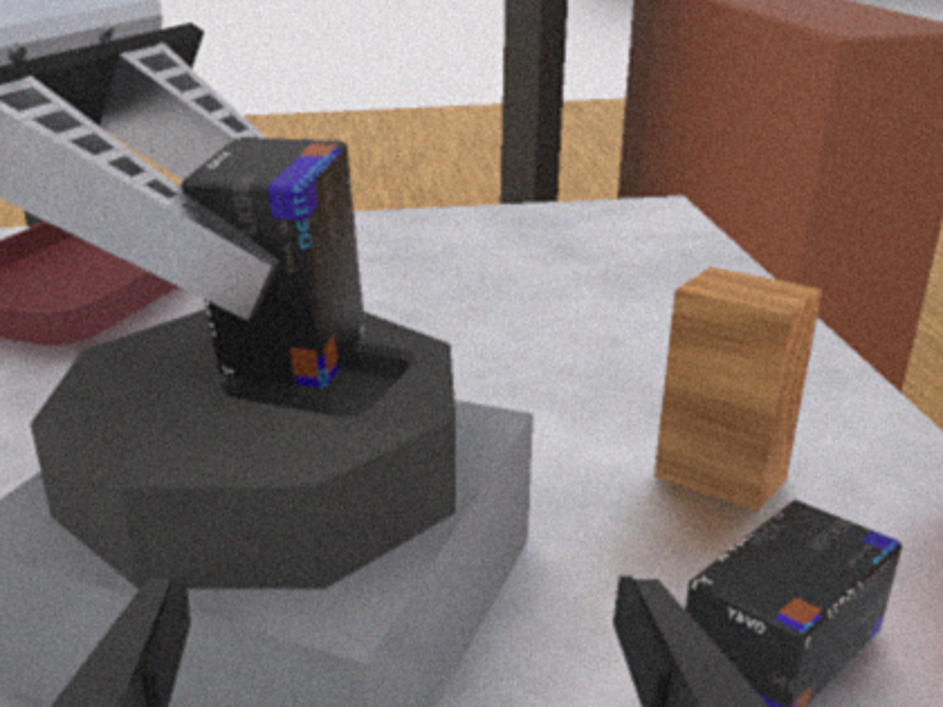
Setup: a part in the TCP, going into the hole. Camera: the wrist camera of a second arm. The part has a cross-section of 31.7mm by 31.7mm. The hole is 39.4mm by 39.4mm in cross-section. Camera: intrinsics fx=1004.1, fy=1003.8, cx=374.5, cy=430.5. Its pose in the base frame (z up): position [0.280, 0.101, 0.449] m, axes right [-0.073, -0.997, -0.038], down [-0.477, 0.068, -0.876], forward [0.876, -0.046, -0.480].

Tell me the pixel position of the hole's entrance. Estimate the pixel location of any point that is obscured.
(321,372)
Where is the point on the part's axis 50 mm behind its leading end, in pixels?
(268,179)
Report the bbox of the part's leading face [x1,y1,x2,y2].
[222, 322, 363, 388]
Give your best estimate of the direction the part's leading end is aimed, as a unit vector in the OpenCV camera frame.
[0.08, 0.81, 0.58]
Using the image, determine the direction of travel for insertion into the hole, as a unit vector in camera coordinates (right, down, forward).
[0.04, 0.88, 0.48]
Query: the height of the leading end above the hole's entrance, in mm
3 mm
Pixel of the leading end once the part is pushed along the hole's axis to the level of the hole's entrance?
(295,364)
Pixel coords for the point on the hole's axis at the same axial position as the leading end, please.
(320,361)
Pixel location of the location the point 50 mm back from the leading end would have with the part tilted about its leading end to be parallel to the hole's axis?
(279,171)
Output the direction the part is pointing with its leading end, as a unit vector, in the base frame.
[0.11, -0.05, -0.99]
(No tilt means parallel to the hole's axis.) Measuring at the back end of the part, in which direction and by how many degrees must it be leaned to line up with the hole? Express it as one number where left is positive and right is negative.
-3°
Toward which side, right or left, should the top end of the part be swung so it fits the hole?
right
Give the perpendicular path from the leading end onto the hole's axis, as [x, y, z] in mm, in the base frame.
[-6.2, -7.0, 0.0]
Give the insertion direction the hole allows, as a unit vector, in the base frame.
[0.00, 0.00, -1.00]
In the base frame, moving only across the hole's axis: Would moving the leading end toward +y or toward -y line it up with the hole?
-y
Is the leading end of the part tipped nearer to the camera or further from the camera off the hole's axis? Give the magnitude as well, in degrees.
further, 6°
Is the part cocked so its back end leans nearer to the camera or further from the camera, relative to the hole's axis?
nearer
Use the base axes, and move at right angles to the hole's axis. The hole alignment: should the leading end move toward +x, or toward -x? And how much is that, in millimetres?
-x, 6 mm
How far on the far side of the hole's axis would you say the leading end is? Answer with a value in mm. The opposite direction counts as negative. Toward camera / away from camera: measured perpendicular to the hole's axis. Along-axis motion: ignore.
6
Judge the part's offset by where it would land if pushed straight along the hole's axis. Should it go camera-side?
Yes.
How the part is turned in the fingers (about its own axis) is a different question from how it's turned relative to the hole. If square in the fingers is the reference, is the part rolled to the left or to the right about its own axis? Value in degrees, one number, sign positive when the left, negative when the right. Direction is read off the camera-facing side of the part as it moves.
-5
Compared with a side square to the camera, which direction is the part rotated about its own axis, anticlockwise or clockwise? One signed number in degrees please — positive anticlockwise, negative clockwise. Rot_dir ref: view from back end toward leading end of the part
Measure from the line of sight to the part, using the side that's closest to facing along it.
-27
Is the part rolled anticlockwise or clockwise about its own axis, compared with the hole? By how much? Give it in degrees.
anticlockwise, 5°
